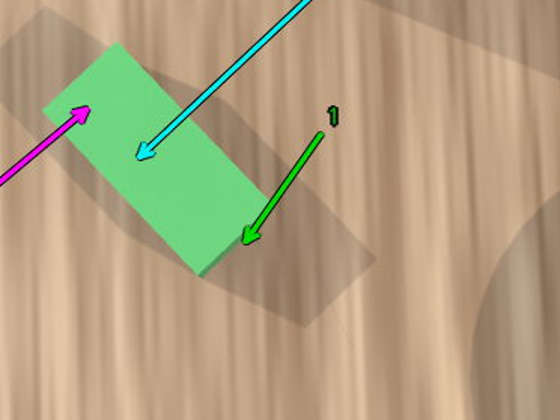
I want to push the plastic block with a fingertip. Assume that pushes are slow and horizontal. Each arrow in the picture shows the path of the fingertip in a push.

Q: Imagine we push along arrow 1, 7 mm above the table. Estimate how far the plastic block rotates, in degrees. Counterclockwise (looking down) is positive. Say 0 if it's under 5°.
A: -29
